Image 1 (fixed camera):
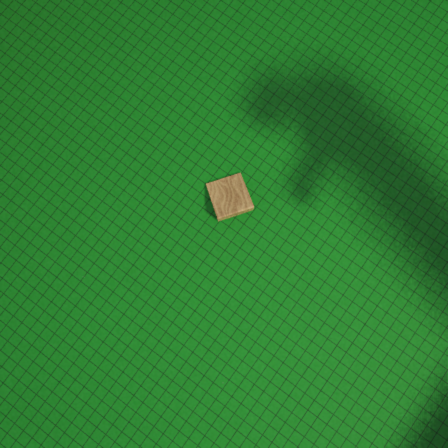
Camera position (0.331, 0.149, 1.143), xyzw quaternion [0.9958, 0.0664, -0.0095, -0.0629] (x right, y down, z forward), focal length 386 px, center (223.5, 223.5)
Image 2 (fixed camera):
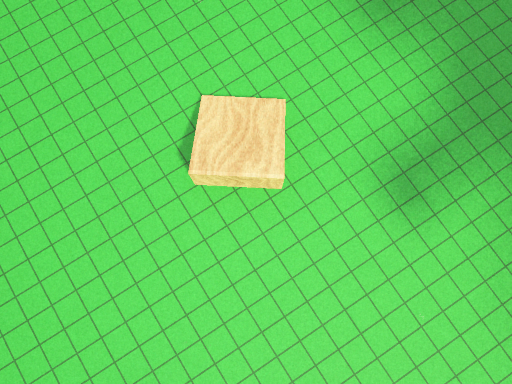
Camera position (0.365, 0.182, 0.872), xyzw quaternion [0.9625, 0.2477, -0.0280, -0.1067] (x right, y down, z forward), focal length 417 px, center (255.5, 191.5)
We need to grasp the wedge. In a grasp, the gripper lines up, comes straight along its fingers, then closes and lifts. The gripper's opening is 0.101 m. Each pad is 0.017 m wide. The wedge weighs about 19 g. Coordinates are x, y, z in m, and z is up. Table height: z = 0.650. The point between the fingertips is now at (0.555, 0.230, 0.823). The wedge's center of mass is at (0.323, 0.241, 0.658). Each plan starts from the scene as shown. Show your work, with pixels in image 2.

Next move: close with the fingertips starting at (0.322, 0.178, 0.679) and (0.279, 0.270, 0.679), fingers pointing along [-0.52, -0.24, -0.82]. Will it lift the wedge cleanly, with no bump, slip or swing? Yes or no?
Open fingertips: (169, 246) and (192, 49)
Their height above the table: 0.029 m
Way in: clear.
Between the pads: nothing. They close 0.002 m short of it.
Answer: No

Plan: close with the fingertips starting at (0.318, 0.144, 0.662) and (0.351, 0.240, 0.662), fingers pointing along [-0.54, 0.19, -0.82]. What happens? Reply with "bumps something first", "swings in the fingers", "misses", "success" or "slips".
Open fingertips: (133, 307) and (286, 173)
Their height above the table: 0.012 m
Way in: a finger hits the wedge at (284, 164).
Answer: bumps something first
